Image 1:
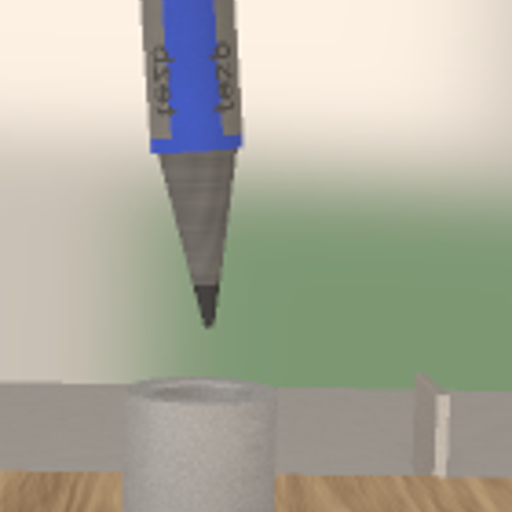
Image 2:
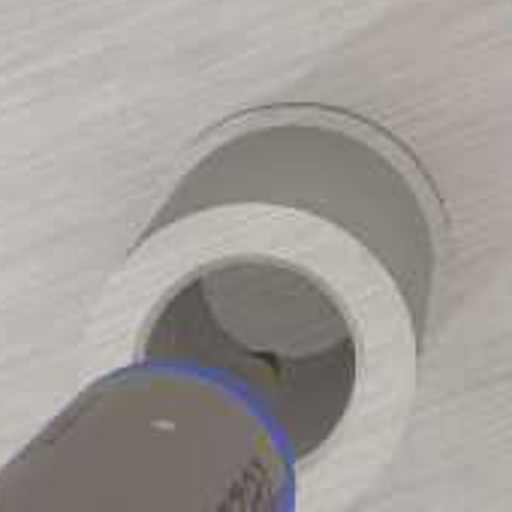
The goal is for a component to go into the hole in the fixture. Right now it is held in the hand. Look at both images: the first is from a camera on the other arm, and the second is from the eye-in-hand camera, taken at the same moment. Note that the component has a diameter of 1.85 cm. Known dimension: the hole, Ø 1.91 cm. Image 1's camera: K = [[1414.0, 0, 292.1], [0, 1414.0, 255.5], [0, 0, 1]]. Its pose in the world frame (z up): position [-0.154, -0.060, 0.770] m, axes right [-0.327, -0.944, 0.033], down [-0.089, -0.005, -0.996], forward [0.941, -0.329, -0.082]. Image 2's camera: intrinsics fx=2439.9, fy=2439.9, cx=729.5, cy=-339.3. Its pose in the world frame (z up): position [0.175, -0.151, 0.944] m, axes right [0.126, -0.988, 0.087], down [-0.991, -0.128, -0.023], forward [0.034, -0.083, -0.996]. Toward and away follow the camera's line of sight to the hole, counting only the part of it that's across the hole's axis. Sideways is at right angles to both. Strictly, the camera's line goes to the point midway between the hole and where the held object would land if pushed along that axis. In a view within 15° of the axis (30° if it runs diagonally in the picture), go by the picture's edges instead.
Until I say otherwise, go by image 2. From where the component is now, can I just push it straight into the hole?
No. Swing the component's back end 5° right, pivoting on its leading end. Move the component 1.2 mm left and 4.7 mm farther from the camera. Then slide it straight in.
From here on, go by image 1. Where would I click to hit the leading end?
(209, 327)
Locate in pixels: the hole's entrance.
(201, 389)
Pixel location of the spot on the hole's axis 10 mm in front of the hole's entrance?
(203, 339)
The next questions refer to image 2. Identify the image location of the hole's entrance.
(248, 371)
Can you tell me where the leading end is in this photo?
(267, 361)
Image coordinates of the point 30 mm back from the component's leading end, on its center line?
(185, 466)
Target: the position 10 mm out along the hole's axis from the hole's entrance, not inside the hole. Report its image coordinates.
(236, 402)
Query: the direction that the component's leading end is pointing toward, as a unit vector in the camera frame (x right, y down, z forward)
[0.01, 0.03, 1.00]
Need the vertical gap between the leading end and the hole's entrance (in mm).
11.9 mm
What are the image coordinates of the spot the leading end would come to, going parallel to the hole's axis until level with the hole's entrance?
(281, 326)
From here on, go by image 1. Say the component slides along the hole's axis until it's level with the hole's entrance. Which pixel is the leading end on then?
(207, 385)
